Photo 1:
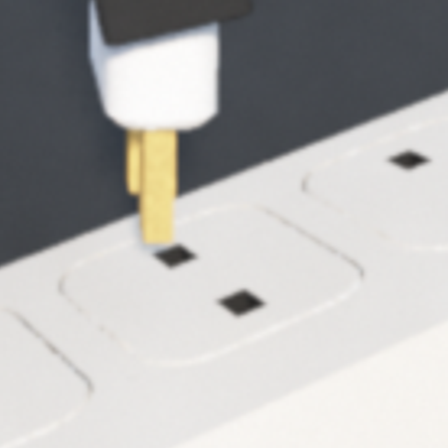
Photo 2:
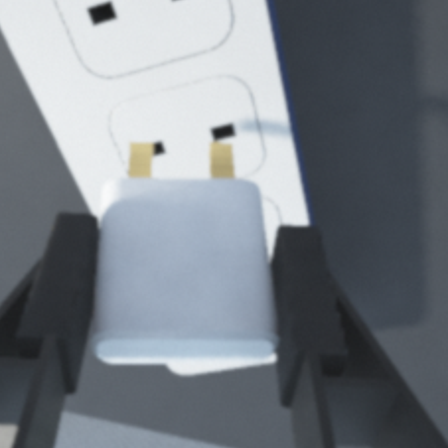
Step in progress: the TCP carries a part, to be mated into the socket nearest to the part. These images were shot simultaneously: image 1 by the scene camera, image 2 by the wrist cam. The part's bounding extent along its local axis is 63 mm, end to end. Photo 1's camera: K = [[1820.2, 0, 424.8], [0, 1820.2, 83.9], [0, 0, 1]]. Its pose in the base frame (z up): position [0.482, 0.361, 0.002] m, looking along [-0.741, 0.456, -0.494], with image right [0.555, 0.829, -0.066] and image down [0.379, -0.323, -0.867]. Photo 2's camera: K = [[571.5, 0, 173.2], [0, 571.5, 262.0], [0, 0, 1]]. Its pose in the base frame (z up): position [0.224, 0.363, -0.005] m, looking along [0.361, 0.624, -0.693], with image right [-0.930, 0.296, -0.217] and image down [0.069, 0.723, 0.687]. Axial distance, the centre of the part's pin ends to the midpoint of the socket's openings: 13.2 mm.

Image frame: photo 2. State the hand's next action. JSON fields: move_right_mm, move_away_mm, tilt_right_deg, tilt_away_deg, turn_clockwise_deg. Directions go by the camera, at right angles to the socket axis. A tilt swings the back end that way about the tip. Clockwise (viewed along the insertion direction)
{"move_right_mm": 1.9, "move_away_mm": 5.8, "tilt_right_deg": -4, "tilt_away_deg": -13, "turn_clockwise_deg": -19}
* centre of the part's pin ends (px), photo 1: [149, 211]
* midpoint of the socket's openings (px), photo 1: [207, 278]
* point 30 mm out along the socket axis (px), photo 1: [162, 88]
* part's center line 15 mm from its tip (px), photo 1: [150, 109]
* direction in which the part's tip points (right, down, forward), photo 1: [-0.05, 0.97, 0.25]
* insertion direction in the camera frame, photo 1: [0.16, 0.92, 0.36]
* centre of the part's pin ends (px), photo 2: [180, 146]
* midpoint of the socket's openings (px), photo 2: [187, 141]
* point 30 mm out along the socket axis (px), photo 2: [183, 198]
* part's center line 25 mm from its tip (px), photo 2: [182, 215]
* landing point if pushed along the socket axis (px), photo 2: [182, 123]
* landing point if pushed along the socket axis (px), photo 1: [168, 293]
